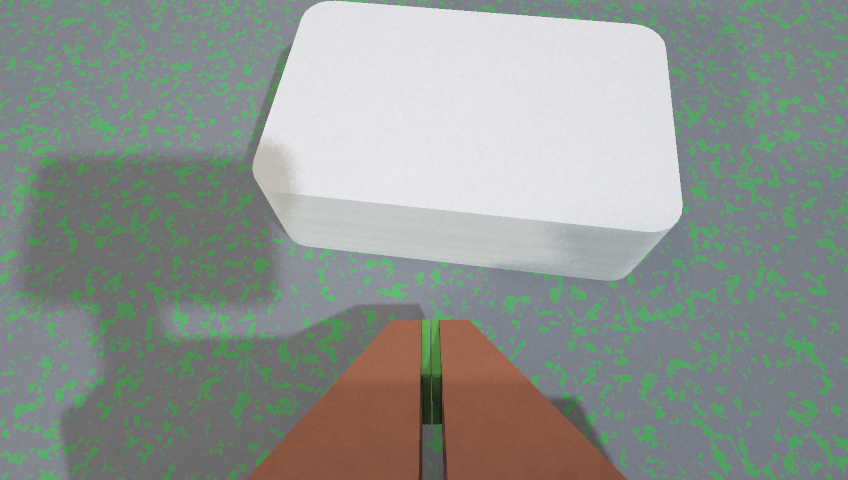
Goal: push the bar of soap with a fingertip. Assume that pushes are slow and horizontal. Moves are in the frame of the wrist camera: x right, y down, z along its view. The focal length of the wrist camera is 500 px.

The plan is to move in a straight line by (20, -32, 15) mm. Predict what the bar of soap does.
It slides, and turns counterclockwise by about 15° (seen from above).

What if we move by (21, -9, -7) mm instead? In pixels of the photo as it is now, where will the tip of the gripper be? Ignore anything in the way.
(538, 301)

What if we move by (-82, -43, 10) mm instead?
(70, 143)

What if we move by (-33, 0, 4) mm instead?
(276, 336)
